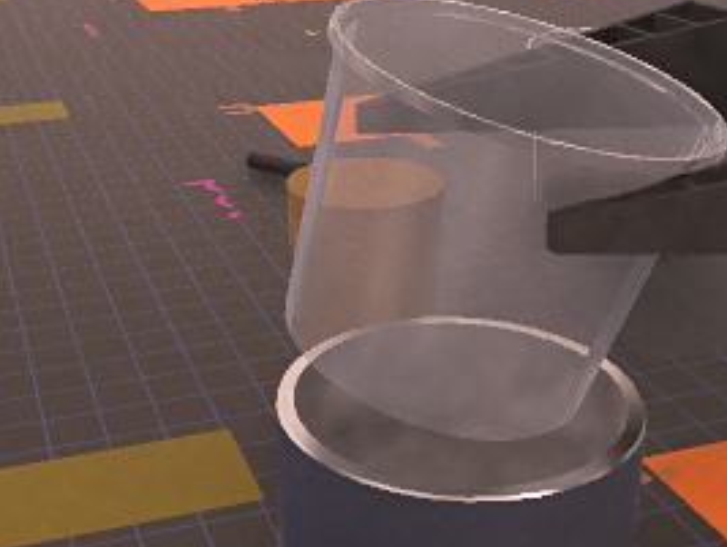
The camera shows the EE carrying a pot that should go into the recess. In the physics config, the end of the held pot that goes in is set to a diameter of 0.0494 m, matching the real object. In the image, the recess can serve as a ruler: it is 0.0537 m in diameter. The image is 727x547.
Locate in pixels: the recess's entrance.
(457, 394)
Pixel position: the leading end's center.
(433, 342)
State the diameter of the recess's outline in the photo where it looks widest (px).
335
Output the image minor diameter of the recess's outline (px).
163
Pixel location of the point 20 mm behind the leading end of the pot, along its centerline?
(470, 235)
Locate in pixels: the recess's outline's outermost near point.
(457, 486)
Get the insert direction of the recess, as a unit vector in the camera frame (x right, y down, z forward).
[0.02, 0.94, 0.34]
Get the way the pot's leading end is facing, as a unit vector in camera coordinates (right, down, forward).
[-0.24, 0.88, 0.42]
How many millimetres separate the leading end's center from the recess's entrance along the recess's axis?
8.7 mm
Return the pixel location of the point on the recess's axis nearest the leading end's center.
(459, 346)
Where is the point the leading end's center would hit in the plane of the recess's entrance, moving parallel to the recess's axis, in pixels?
(432, 390)
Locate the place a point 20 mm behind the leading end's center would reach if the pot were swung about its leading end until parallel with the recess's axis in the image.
(436, 227)
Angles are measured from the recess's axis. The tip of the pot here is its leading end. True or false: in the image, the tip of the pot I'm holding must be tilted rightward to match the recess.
True
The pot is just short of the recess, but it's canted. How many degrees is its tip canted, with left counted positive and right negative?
+15°
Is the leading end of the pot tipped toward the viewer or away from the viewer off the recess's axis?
away
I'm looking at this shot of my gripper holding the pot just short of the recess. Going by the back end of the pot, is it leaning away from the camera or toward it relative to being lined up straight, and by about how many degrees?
Toward the camera, 4°
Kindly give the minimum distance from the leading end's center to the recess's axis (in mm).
4.3
